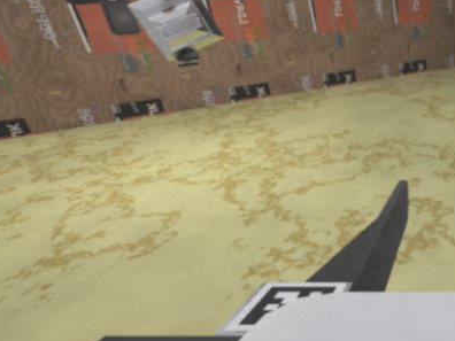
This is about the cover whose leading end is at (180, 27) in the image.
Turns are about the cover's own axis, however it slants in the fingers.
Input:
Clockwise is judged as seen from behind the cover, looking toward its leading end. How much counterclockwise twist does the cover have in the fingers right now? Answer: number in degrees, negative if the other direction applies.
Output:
-18
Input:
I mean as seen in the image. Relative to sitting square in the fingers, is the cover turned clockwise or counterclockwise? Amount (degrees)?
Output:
18° counterclockwise
